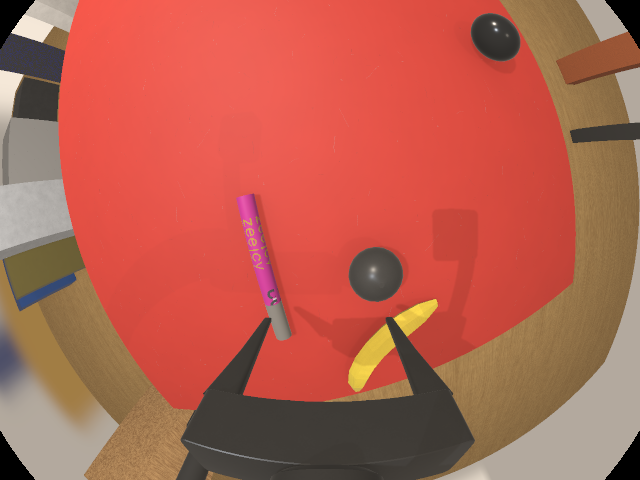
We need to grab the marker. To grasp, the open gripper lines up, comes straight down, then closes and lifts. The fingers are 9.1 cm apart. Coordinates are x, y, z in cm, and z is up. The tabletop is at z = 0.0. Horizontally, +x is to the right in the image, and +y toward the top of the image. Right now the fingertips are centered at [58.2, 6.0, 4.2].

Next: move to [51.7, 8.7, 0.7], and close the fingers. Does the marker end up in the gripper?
Yes
